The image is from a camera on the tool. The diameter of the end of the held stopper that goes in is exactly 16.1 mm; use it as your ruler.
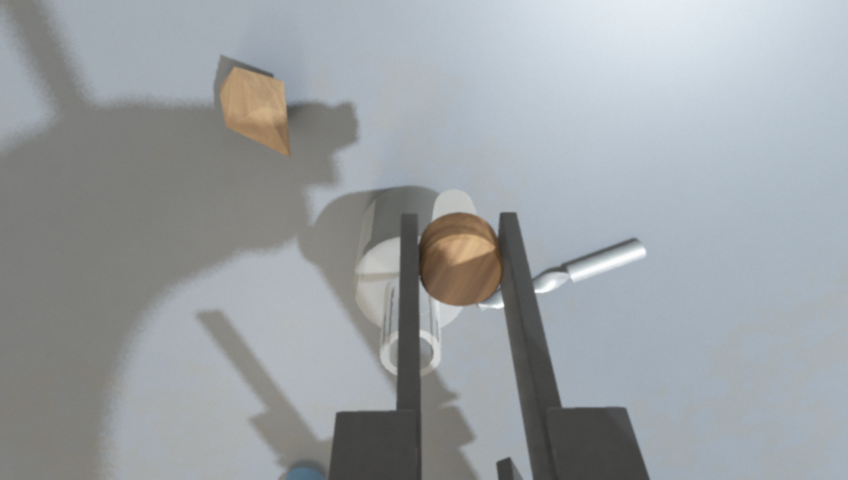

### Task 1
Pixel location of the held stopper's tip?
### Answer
(453, 206)
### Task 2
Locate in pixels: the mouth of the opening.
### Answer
(410, 353)
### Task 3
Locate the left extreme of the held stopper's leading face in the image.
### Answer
(434, 207)
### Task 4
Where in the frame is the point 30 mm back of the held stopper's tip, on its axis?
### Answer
(459, 254)
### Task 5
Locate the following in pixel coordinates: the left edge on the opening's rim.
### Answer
(387, 354)
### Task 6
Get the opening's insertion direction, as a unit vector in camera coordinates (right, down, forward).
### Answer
[-0.01, -0.47, 0.88]
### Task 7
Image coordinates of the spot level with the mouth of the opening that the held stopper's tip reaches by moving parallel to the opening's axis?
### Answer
(453, 206)
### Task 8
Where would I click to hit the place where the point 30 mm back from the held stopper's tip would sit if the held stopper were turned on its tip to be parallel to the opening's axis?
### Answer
(459, 252)
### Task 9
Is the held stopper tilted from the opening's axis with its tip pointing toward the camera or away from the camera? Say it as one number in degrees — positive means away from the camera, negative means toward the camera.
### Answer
-1
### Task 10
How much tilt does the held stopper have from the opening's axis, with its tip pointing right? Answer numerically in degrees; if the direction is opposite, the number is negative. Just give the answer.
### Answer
0
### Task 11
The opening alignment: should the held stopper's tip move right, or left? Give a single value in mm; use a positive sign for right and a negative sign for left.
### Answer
-16.8
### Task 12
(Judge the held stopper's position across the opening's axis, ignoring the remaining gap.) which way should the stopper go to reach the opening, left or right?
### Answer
left
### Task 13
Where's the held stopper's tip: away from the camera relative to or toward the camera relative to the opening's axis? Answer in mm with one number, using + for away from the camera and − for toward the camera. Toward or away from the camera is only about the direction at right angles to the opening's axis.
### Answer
-58.1
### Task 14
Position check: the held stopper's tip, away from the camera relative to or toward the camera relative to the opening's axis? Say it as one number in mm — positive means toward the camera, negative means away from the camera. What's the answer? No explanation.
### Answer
58.1
